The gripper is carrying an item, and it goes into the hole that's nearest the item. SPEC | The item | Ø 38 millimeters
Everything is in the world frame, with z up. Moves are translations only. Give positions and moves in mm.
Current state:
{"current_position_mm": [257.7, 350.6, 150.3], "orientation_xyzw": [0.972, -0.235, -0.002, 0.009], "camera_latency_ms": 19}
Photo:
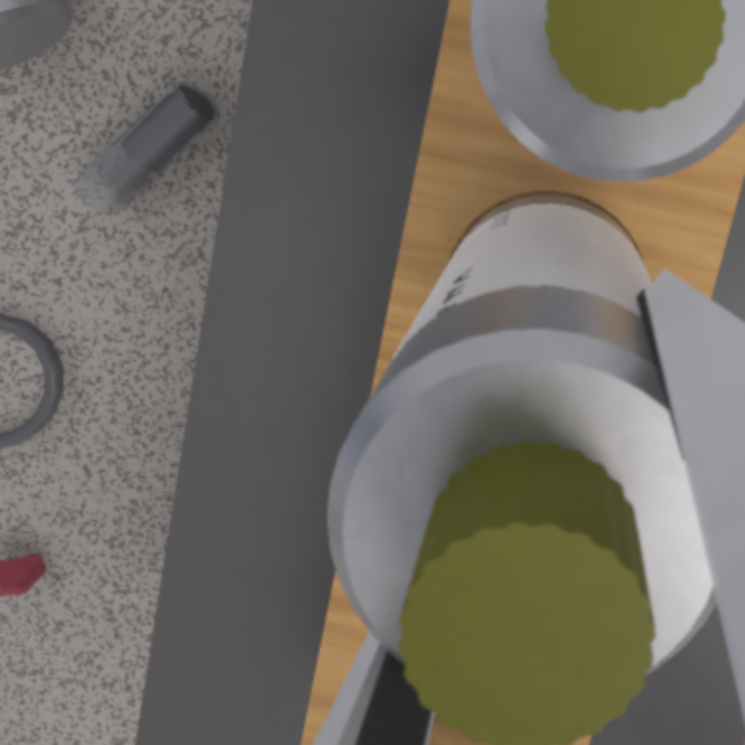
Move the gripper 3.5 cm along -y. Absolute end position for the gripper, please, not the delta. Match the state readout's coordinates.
[257.7, 315.6, 150.3]
